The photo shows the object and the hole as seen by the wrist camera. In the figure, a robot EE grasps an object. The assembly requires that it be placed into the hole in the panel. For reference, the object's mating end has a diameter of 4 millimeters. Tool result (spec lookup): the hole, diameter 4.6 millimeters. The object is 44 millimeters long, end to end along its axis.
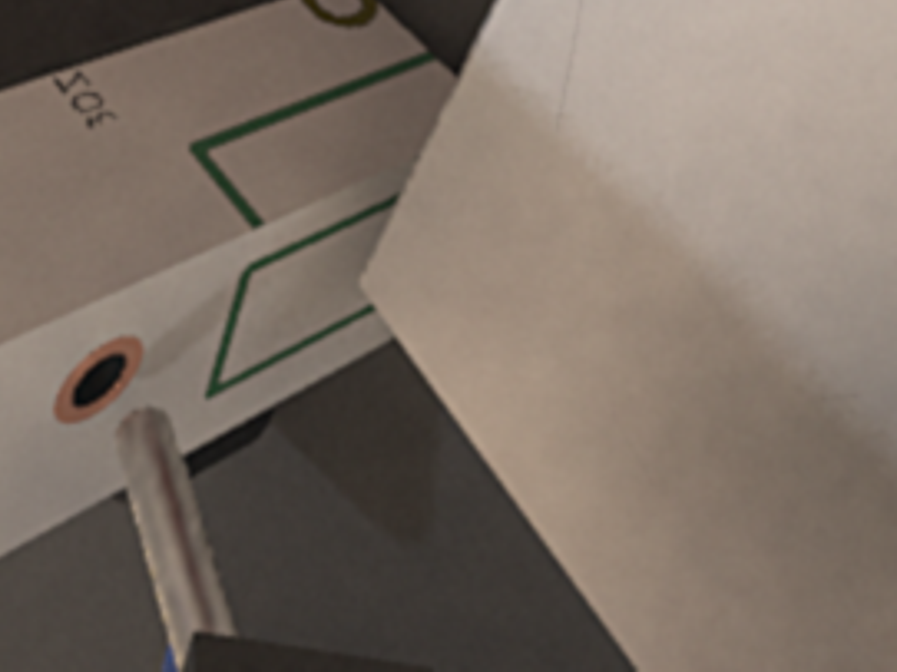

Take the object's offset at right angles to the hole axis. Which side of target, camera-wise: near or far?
Far.
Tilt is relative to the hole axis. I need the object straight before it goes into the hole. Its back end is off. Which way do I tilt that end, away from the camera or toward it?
Away from the camera.
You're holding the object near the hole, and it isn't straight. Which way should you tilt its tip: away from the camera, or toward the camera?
toward
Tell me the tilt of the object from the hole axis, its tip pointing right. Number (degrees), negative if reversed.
+15
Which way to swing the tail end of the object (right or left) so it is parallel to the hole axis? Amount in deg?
Right, 15°
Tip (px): [139, 420]
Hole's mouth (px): [99, 379]
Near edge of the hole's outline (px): [89, 365]
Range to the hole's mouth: 11.9 cm
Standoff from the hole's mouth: 3 mm
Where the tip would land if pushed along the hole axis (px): [118, 388]
